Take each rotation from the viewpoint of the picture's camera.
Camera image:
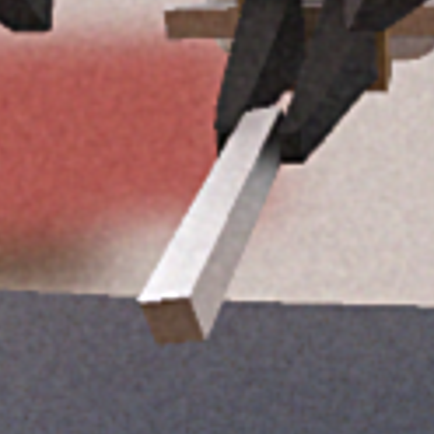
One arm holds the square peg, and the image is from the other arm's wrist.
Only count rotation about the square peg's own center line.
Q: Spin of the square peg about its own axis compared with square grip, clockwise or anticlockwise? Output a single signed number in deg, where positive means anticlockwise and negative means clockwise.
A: 11
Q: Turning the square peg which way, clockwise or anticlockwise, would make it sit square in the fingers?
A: clockwise
